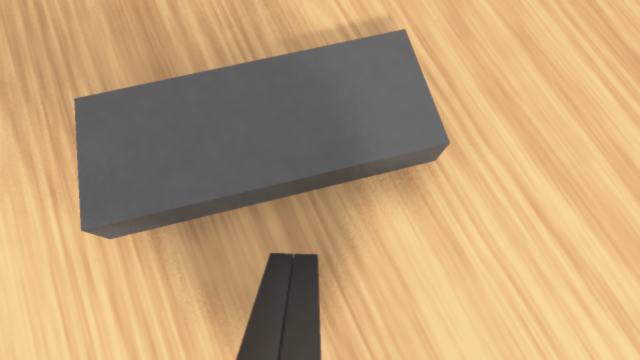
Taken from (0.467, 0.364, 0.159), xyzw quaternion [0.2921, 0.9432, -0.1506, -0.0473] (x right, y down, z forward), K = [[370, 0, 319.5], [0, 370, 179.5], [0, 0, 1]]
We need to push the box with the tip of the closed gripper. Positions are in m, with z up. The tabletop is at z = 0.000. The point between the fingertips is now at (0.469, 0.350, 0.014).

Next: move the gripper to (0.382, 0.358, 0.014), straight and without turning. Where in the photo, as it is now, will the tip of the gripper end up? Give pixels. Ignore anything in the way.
(480, 168)

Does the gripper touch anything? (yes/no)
no

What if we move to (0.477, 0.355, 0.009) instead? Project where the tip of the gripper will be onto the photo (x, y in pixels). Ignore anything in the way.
(285, 295)

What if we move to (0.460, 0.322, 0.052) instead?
(260, 169)
